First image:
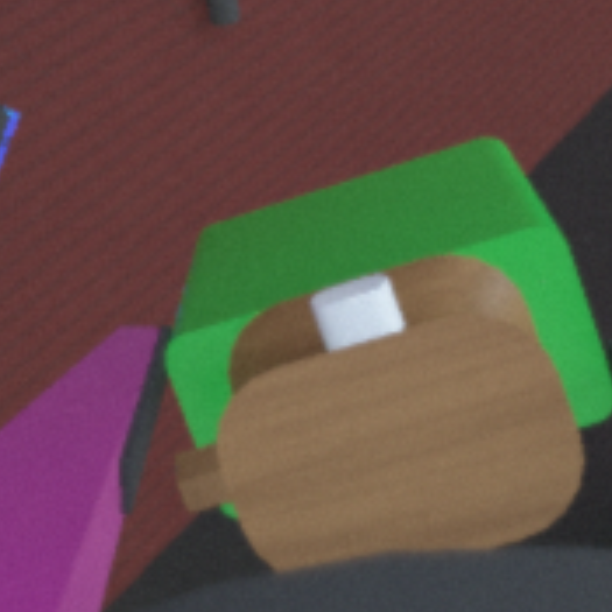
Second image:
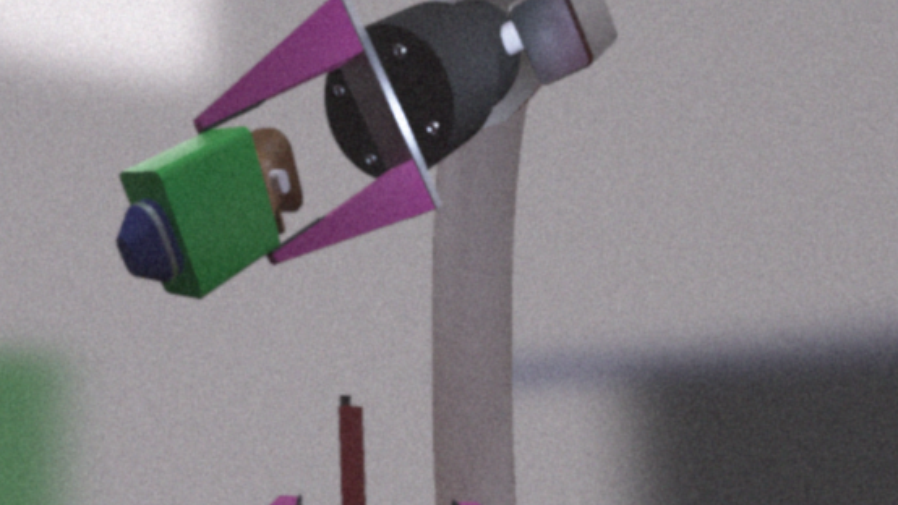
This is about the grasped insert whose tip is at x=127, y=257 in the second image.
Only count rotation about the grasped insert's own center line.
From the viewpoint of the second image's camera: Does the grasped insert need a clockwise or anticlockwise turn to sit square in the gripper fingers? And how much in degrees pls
Anticlockwise, 20°
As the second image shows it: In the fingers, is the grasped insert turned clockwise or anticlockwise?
Clockwise
